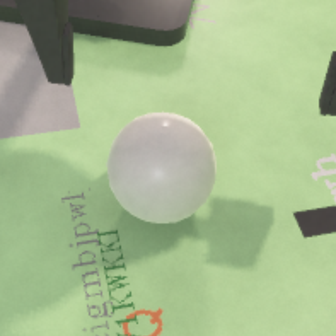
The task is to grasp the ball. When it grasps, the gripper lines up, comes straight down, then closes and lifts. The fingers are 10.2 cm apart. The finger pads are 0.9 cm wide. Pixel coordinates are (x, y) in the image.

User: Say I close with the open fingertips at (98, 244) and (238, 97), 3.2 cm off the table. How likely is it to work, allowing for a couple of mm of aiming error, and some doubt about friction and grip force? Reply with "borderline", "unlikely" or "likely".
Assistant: borderline
